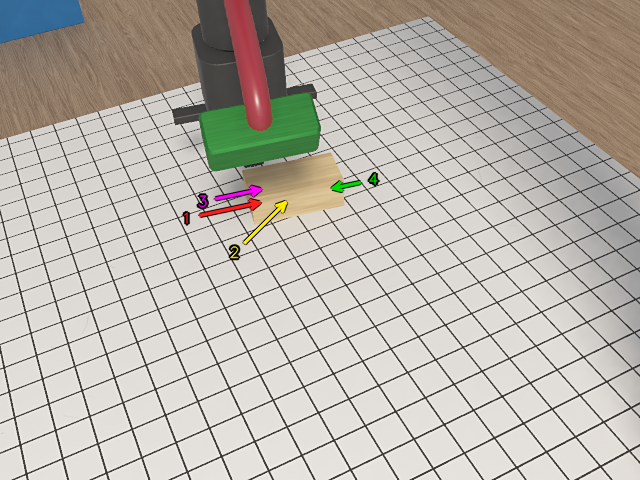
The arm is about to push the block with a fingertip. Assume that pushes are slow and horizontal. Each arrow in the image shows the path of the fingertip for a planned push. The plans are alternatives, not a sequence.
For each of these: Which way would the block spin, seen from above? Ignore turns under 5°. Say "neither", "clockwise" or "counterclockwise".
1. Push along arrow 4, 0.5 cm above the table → neither
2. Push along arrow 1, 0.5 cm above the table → neither
